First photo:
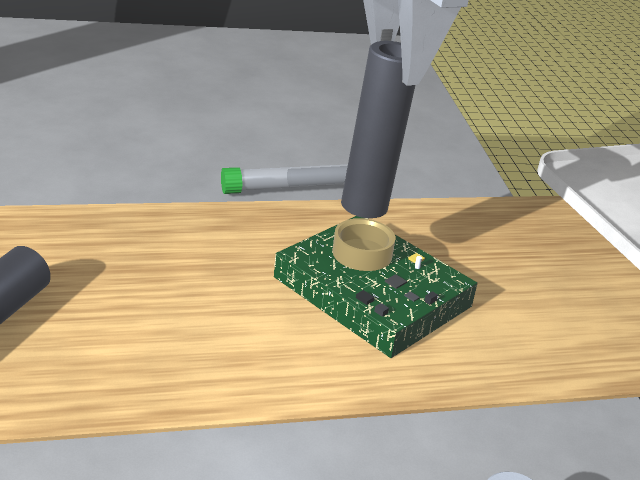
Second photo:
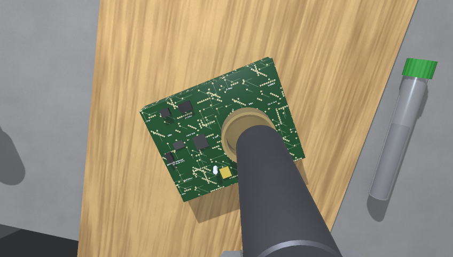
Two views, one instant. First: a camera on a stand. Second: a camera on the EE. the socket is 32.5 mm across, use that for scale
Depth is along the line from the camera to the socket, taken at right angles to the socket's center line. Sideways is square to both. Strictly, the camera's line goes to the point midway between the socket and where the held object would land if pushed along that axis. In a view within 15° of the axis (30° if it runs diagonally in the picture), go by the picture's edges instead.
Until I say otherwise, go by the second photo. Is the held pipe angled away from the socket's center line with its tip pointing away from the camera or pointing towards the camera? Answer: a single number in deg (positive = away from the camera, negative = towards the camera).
-1

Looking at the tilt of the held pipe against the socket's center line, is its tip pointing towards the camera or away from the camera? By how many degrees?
1° towards

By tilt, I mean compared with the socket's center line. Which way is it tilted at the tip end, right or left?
right

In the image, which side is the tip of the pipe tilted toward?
Right

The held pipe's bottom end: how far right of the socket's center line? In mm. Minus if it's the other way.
4.6

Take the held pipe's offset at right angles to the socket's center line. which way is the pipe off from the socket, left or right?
right
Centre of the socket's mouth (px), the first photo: (365, 234)
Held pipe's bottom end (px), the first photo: (364, 205)
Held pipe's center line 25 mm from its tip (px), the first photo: (371, 172)
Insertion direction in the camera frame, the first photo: [-0.09, 0.83, 0.55]
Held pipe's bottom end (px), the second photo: (259, 147)
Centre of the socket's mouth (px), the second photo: (249, 139)
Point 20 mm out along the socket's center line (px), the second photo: (252, 149)
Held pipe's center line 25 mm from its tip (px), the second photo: (264, 164)
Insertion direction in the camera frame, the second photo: [-0.02, -0.29, 0.96]
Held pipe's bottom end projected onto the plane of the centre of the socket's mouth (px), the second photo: (255, 137)
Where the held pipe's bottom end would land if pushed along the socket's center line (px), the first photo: (360, 231)

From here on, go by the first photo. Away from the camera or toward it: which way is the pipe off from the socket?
away
